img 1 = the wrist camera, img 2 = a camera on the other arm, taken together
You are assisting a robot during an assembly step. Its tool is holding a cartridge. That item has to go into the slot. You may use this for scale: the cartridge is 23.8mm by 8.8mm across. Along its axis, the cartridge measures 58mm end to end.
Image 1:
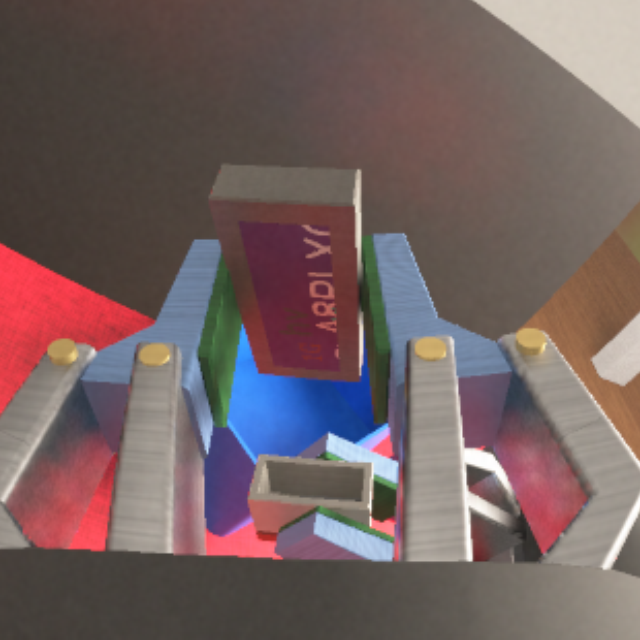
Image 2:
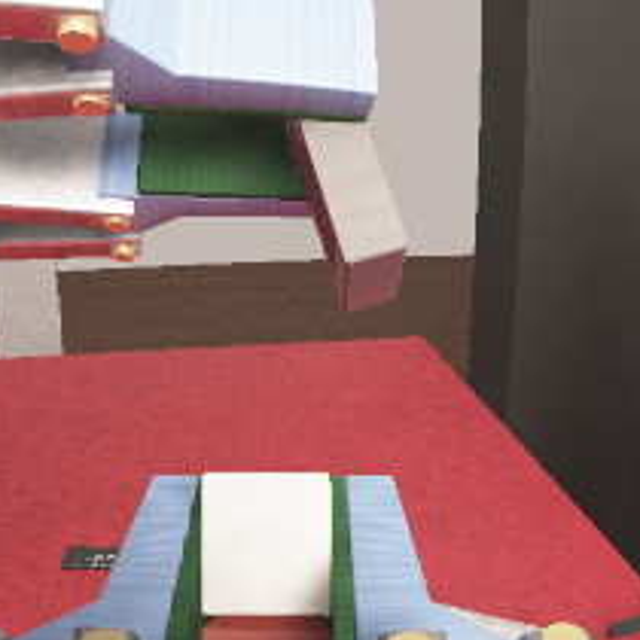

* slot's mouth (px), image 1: (311, 480)
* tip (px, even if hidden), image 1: (311, 363)
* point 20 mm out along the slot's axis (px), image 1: (307, 433)
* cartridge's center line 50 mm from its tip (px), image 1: (289, 217)
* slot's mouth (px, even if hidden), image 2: (272, 484)
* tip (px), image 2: (373, 283)
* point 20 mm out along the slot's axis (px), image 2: (273, 342)
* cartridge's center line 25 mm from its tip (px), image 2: (324, 137)
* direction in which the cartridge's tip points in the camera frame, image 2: [0.28, 0.92, -0.26]
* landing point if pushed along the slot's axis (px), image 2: (379, 483)
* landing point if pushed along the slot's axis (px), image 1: (316, 437)
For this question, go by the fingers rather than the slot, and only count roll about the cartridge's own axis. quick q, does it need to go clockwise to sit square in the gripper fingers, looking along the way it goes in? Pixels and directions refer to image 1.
no
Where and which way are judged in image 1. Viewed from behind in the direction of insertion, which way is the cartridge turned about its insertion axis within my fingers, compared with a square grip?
Clockwise
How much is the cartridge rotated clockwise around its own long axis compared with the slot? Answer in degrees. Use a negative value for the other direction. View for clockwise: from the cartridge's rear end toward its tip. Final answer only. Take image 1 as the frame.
1
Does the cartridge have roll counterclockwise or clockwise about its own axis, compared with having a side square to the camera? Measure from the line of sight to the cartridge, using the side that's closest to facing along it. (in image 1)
clockwise
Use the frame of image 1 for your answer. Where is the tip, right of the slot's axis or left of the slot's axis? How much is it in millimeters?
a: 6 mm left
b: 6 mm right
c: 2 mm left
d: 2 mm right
d
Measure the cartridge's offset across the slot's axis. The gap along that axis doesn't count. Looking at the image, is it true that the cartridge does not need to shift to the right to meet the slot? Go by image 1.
Yes
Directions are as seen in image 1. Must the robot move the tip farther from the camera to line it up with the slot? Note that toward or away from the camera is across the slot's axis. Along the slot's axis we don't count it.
no
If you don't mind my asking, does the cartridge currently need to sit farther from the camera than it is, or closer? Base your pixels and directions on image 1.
closer
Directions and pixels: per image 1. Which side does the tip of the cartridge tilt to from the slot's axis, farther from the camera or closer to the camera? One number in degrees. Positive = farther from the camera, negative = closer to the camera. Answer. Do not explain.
16
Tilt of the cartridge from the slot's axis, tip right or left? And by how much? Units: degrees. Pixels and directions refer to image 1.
right, 3°
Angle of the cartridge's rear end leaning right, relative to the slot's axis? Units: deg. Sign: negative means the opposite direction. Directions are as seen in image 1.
-3
